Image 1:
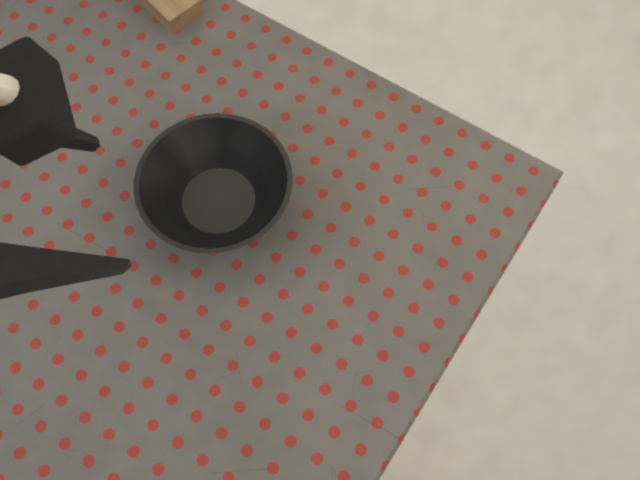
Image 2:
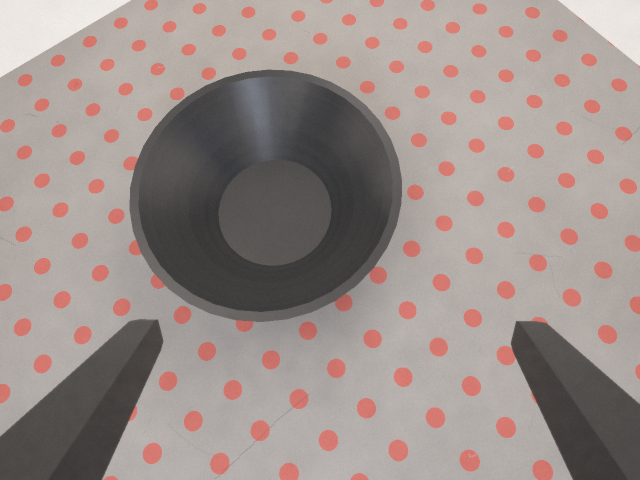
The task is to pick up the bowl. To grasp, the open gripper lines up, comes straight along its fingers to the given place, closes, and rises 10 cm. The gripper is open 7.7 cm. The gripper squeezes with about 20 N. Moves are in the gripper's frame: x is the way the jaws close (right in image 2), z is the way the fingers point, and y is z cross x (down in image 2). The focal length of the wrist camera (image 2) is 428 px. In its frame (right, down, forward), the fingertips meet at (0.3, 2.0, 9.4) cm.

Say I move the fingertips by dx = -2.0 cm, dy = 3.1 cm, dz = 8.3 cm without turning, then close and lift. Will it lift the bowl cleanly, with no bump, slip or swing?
No

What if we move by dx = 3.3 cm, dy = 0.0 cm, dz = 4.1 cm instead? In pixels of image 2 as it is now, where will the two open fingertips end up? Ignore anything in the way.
(317, 242) and (575, 241)

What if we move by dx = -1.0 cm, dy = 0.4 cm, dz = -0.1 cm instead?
(117, 347) and (465, 350)

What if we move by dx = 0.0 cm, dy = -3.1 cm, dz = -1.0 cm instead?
(103, 221) and (574, 219)

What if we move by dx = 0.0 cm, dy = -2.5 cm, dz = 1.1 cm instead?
(157, 205) and (516, 204)

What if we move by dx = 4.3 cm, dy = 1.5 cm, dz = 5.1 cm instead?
(349, 268) and (580, 268)

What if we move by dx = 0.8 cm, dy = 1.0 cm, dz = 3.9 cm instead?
(236, 274) and (485, 275)

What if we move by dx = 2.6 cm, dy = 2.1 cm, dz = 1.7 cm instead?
(289, 350) and (573, 352)

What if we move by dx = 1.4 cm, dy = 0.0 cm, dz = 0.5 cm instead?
(229, 316) and (570, 318)
